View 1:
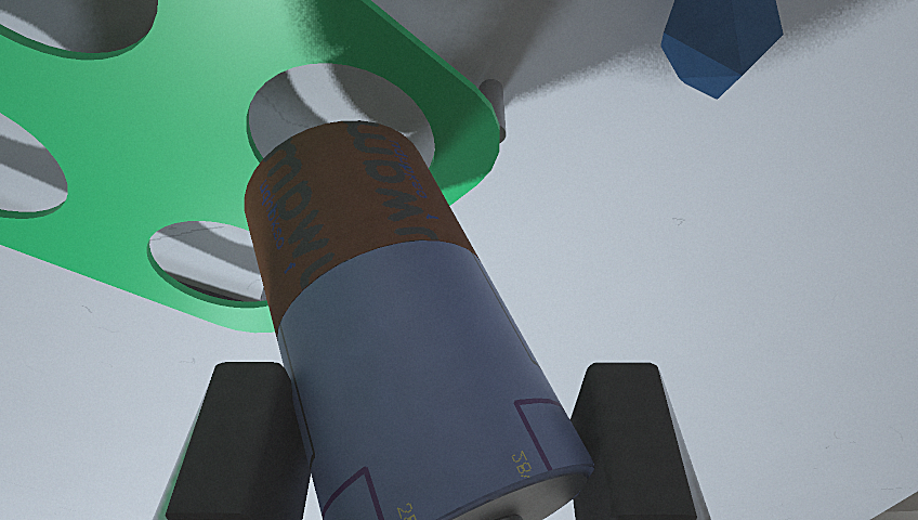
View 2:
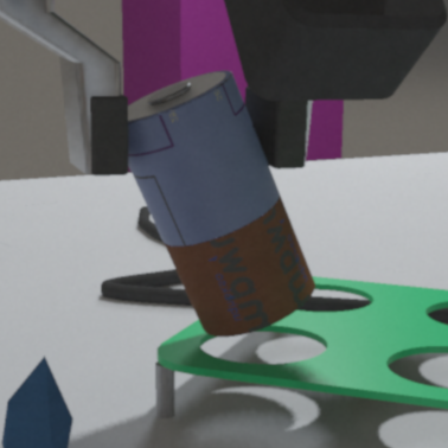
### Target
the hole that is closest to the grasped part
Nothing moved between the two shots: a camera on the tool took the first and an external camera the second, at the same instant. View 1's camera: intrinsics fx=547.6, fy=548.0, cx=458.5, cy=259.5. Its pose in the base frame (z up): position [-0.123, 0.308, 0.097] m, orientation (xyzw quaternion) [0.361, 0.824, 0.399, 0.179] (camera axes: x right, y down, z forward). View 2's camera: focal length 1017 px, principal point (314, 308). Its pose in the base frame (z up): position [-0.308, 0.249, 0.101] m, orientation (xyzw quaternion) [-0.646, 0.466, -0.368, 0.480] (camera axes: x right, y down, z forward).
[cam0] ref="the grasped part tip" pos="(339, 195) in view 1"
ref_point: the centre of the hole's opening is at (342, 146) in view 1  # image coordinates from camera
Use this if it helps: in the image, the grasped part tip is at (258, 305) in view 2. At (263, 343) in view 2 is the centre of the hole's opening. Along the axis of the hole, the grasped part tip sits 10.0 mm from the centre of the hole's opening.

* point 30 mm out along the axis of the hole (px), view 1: (315, 274)
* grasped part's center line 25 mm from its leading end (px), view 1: (382, 302)
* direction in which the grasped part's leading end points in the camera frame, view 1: [-0.39, -0.73, 0.56]
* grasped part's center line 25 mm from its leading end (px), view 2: (224, 224)
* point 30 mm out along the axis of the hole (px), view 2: (265, 235)
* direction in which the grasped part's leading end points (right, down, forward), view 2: [0.34, 0.85, 0.40]
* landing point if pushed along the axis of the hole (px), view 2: (258, 340)
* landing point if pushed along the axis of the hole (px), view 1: (346, 158)
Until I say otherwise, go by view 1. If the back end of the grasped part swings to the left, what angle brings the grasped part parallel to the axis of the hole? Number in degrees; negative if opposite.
22.5
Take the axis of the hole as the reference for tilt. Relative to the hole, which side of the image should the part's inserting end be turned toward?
Right
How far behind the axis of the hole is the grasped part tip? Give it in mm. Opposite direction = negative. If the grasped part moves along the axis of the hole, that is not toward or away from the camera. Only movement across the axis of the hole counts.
2.8
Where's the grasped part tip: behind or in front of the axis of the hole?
behind
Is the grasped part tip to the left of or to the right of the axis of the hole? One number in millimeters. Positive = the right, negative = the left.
1.3
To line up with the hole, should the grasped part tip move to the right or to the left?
left
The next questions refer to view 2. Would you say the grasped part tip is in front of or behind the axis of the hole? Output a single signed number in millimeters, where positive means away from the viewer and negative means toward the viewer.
2.7
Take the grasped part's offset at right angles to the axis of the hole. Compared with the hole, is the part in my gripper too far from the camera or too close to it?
It's too far from the camera.
